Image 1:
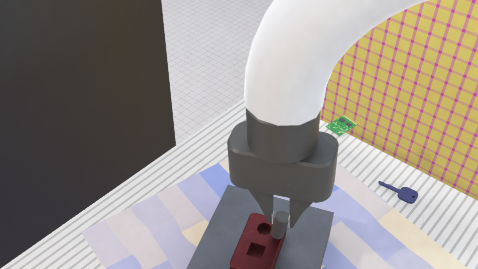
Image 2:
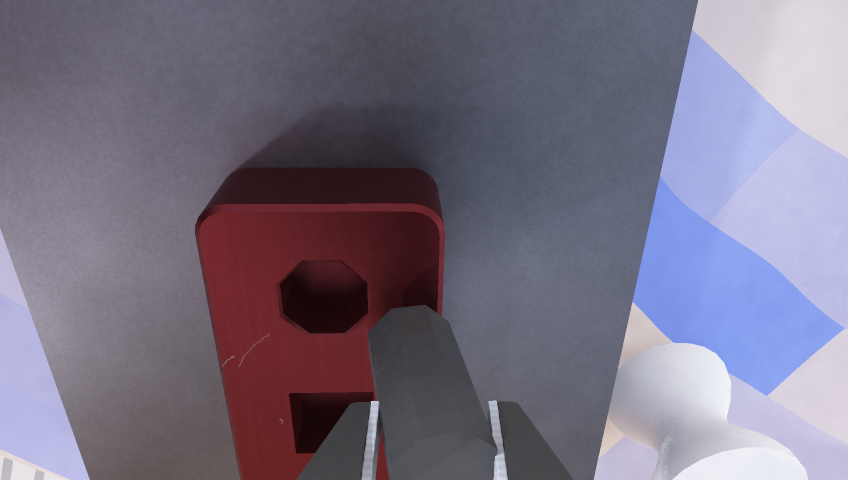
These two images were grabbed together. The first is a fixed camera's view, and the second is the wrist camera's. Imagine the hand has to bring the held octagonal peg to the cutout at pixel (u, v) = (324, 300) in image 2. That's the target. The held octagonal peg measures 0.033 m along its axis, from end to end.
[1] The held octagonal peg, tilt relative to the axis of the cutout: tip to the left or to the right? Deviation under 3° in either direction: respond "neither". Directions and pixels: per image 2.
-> Left

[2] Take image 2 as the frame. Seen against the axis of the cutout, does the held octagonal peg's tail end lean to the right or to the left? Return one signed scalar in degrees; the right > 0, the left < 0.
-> 8

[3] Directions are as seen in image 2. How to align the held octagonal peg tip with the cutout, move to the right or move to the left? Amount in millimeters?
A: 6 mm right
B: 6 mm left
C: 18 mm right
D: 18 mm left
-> D

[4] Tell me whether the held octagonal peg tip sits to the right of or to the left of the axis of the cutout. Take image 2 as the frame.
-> Right

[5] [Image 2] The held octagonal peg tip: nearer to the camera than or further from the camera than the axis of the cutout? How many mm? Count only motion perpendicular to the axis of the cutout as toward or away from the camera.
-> 4 mm further

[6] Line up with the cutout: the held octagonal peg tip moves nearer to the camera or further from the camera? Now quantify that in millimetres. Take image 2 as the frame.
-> 4 mm nearer
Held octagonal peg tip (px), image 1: (277, 233)
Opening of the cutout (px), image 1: (264, 228)
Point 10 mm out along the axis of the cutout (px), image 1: (265, 223)
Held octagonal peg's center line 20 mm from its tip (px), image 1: (280, 223)
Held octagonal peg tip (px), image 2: (409, 340)
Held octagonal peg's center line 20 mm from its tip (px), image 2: (428, 412)
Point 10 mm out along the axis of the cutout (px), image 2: (318, 330)
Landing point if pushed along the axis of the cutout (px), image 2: (408, 323)
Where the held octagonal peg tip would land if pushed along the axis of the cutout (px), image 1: (276, 236)
